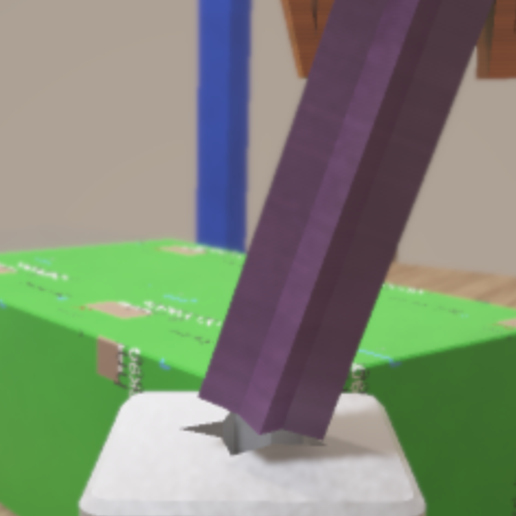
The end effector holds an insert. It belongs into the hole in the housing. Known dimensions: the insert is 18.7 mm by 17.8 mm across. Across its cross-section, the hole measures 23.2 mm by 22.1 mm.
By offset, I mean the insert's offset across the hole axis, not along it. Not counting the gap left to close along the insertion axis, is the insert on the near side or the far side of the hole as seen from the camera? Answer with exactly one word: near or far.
near
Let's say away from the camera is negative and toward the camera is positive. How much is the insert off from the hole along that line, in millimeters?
+5.2 mm
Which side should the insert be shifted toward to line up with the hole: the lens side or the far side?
the far side
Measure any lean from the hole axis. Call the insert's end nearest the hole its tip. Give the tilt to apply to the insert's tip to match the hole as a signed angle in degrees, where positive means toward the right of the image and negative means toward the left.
+19°
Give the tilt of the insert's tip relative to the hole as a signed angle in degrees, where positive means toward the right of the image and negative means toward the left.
-19°
